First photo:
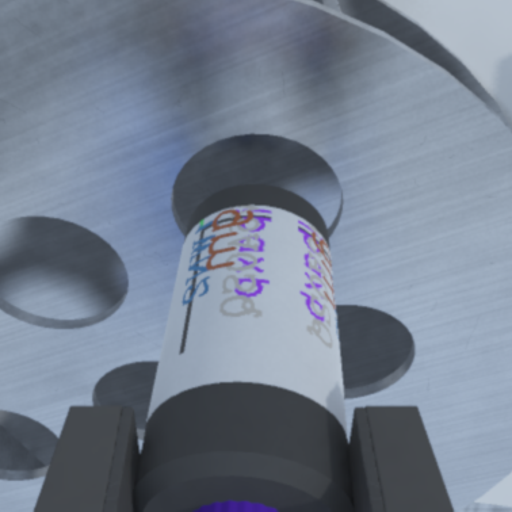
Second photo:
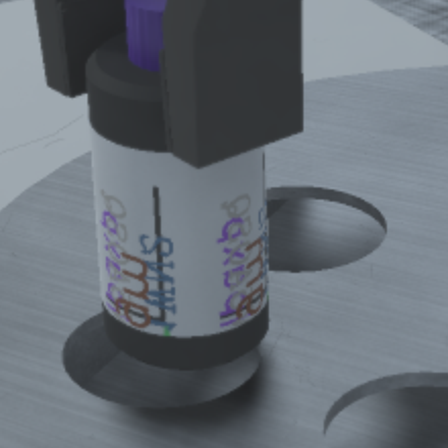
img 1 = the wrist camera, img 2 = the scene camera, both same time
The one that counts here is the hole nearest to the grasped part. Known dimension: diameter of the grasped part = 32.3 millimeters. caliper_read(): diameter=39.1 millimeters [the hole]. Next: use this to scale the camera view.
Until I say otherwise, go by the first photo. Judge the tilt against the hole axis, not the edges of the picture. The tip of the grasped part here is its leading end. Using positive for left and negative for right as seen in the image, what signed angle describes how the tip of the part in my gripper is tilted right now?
-2°
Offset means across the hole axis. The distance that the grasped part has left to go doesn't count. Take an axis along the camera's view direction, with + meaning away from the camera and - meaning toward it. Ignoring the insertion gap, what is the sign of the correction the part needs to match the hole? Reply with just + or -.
-
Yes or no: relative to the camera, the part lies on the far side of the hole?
Yes
